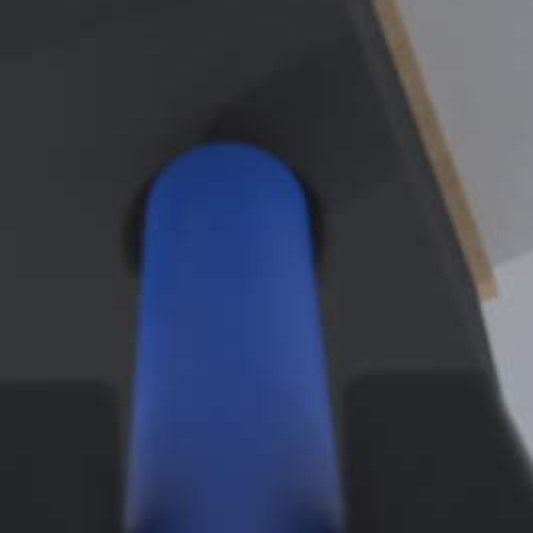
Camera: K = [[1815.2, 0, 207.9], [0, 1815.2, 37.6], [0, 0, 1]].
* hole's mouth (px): (228, 241)
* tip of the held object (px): (226, 216)
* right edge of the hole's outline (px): (325, 242)
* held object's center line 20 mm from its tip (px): (229, 327)
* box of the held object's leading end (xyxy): [146, 144, 305, 286]
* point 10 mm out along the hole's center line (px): (227, 295)
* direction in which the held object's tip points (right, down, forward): [0.00, -0.36, 0.93]
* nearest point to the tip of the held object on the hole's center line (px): (227, 269)
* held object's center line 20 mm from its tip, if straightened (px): (225, 333)
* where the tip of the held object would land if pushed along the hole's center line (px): (226, 190)
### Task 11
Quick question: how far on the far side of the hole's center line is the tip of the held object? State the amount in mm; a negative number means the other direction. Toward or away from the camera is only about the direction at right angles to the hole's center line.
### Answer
-5.4
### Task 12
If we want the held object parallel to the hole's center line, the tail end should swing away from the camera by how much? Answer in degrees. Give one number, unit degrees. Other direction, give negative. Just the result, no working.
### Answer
1.4
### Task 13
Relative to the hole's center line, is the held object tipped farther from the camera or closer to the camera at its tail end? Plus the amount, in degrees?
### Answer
1.4° closer
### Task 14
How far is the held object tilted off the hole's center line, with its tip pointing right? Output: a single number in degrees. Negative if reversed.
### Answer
-0.9
